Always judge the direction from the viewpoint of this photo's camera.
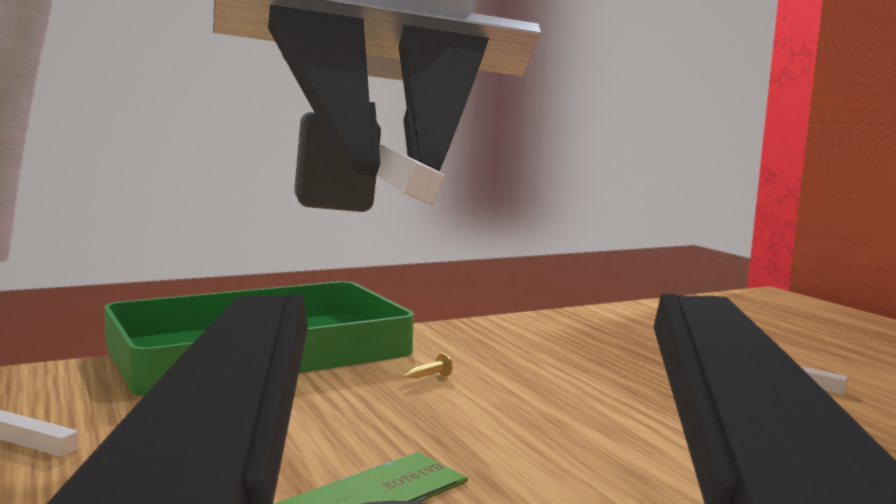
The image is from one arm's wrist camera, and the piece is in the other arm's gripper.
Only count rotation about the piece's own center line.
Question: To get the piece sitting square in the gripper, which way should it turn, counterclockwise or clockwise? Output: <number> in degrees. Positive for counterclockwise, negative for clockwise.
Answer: 17

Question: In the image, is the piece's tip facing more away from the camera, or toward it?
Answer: Toward

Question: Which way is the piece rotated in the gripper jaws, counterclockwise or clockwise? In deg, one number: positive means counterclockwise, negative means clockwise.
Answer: -17
